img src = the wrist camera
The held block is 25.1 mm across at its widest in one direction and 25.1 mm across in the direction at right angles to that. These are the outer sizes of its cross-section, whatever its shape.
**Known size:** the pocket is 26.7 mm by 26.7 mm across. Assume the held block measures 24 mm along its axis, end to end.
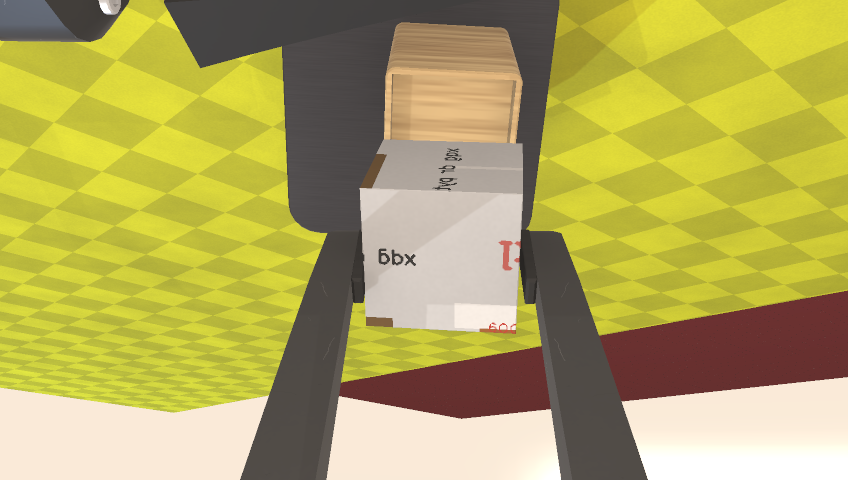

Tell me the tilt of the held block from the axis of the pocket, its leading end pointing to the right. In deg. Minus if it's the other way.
5
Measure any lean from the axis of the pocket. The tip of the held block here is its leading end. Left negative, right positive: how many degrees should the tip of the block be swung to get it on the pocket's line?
-5°
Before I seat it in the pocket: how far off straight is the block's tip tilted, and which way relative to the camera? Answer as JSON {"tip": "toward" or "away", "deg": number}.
{"tip": "away", "deg": 3}
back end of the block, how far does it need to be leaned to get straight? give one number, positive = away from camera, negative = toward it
+3°
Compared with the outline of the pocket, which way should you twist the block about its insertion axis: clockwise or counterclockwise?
Twist it clockwise.
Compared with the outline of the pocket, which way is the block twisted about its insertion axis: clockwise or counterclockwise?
It's twisted counterclockwise.
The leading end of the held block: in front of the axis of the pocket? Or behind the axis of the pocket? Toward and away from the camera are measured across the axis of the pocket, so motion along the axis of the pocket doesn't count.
behind
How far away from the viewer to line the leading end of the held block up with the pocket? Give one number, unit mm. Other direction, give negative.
-1
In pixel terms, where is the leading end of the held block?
(451, 205)
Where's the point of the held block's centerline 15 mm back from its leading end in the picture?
(444, 240)
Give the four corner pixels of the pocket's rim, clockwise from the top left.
(392, 73), (516, 80), (504, 192), (388, 186)
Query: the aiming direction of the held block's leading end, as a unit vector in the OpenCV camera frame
[0.11, -0.43, 0.89]
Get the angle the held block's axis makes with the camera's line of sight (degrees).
24
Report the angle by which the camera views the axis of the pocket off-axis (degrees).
22
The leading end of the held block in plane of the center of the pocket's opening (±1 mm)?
no
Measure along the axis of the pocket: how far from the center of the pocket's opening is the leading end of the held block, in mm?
32 mm
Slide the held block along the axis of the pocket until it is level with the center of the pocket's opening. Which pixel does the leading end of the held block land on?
(450, 140)
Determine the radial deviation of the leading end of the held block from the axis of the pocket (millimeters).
1
